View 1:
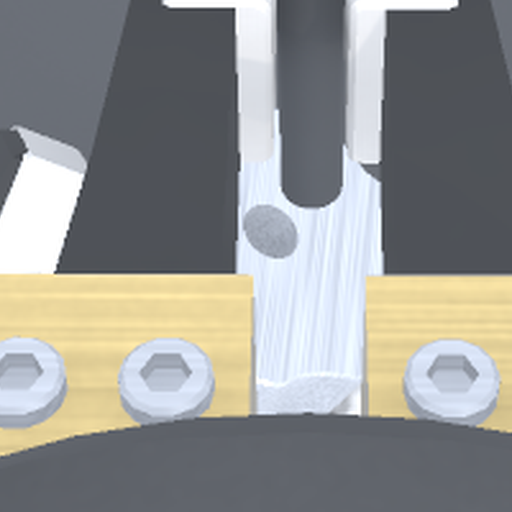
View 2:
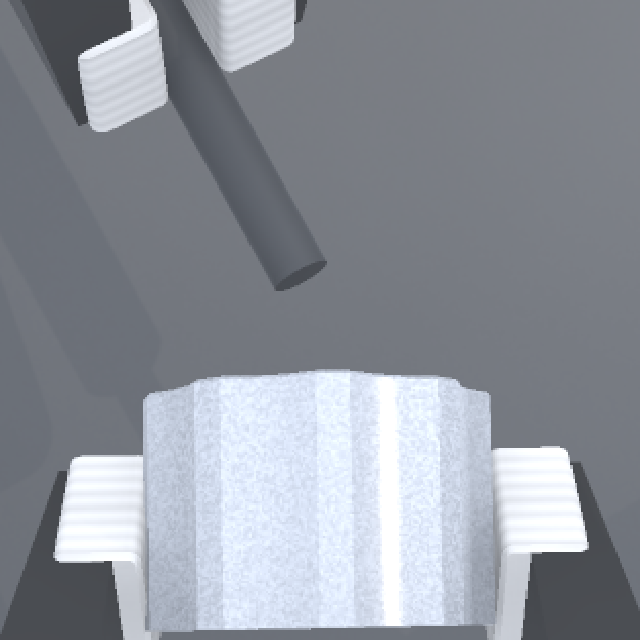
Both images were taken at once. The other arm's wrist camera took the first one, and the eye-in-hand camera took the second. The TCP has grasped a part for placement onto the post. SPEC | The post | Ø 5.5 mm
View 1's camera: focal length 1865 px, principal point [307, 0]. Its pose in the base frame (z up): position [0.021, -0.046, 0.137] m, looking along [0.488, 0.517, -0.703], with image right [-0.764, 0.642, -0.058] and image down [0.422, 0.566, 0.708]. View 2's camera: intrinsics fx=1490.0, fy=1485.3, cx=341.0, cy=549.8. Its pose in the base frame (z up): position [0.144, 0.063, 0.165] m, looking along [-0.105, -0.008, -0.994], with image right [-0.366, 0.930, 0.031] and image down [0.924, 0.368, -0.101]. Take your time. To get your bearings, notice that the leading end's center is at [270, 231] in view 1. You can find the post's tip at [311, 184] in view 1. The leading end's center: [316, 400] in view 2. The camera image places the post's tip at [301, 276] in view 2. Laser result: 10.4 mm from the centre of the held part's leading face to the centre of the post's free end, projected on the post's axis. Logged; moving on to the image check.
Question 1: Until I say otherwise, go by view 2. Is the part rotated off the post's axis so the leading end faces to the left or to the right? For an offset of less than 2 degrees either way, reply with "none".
right
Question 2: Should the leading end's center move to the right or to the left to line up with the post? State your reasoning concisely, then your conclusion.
Leading end at [316, 400], post at [301, 276]
Gap along the axis ≈ 10.4 mm
Pushed straight on, it lands at [262, 302]
Its miss has a component of 46.2 px to the left
Scale that way ≈ 10.86 px/mm
Offset = 46.2 / 10.86 = 4.3 mm
Answer: right
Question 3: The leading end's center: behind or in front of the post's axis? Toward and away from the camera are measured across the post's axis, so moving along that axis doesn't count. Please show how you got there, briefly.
View 2: leading end at [316, 400], post at [301, 276]
View 1: leading end at [270, 231], post at [311, 184]
Let g be the gap along the axis, d the offset away from view 2's camera, and s the offset to the right in view 2
s ≈ -4.3 mm
In view 2 it looks 10.5 mm out along the axis: 0.97 g + 0.22 d = 10.5
In view 1 it looks 4.3 mm out along the axis: 0.61 g - 0.78 d + 0.15 s = 4.3
Solving: g = 10.4 mm, d = 1.8 mm
Answer: behind
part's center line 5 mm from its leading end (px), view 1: [247, 257]
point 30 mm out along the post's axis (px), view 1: [312, 369]
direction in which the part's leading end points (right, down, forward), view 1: [0.45, -0.58, -0.68]
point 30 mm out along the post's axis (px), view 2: [459, 563]
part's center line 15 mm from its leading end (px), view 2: [319, 561]
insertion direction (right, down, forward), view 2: [-0.48, -0.88, 0.05]
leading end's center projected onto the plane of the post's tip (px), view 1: [268, 161]
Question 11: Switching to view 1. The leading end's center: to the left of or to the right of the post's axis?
left
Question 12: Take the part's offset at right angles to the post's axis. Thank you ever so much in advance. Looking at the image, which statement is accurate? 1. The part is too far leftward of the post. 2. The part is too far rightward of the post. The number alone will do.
1
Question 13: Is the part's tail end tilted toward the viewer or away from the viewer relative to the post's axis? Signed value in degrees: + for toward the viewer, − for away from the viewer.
-4
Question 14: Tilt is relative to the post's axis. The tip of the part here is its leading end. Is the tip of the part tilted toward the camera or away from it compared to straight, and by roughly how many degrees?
Toward the camera, 4°
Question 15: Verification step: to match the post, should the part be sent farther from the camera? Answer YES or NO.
NO
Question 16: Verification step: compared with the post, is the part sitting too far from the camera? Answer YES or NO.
YES
